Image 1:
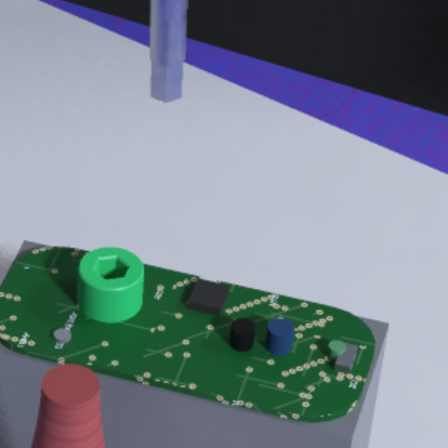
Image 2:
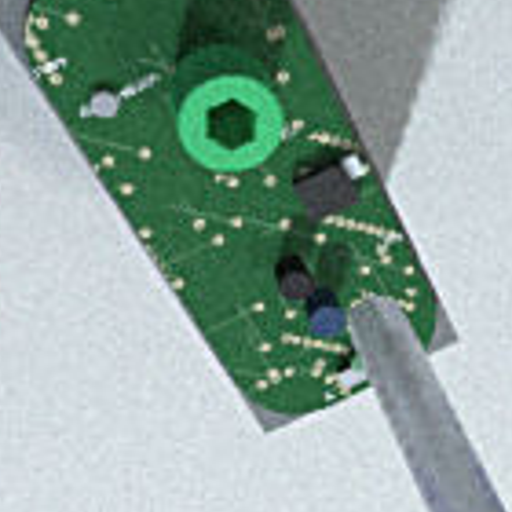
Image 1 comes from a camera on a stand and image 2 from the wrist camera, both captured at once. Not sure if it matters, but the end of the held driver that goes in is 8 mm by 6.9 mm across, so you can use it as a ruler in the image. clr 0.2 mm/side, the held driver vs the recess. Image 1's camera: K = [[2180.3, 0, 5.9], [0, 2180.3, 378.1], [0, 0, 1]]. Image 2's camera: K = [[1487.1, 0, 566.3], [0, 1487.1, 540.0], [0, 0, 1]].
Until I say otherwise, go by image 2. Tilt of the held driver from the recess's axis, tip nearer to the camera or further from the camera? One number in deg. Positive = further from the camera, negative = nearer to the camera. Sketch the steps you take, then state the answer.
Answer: If it were straight, the held driver would be seen about 36° from end-on
It's seen about 33° from end-on
Its tail end leans 36 - 33 = 3° nearer to the camera, so its tip points further from the camera
So: 3

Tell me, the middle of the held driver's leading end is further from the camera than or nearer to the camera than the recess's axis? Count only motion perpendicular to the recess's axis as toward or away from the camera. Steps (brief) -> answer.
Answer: Image 2: tip at (373, 318), recess at (231, 123)
Image 1: tip at (166, 94), recess at (111, 267)
Let g be the gap along the axis, d the offset away from image 2's camera, and s the offset to the right in image 2
s ≈ 8.6 mm
In image 2 it looks 28.7 mm out along the axis: 0.46 g + 0.89 d - 0.04 s = 28.7
In image 1 it looks 39.4 mm out along the axis: 0.75 g - 0.25 d + 0.61 s = 39.4
Solving: g = 48.1 mm, d = 7.8 mm
So: Further

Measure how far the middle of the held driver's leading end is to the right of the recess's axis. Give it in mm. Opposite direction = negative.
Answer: 8.6

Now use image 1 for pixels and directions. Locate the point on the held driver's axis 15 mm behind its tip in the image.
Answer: (168, 37)

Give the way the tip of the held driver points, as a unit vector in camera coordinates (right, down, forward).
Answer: [0.03, 0.74, 0.67]

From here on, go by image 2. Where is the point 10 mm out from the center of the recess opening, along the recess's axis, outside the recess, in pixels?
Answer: (242, 155)

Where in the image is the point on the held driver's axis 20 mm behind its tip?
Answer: (412, 400)

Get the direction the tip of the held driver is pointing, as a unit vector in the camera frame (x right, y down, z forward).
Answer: [-0.34, -0.61, 0.72]

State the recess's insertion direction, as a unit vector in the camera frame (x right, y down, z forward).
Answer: [-0.32, -0.65, 0.69]

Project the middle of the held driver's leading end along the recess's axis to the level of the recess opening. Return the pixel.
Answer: (302, 149)

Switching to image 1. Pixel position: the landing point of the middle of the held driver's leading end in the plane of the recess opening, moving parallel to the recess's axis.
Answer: (155, 255)
